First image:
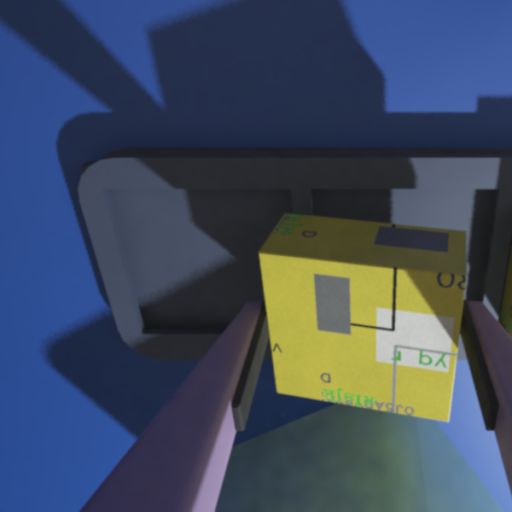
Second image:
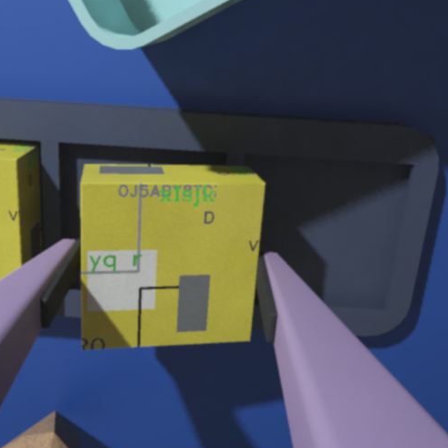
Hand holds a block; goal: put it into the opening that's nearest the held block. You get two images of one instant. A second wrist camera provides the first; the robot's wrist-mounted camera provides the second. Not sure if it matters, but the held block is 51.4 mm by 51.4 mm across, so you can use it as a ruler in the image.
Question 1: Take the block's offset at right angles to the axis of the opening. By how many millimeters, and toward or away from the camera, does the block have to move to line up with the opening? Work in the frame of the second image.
2.9 mm away from the camera.
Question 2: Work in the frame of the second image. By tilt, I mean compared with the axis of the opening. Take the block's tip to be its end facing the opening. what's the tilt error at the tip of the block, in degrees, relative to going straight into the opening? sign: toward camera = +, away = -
-4.1°
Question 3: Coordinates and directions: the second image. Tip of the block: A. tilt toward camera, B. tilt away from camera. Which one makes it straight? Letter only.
A
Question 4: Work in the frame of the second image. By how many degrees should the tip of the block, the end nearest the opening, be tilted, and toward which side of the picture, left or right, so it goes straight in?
10.5° to the right
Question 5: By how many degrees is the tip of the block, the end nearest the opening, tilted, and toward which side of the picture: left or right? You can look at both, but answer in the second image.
10.5° to the left
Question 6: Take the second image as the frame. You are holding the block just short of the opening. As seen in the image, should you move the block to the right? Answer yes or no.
No
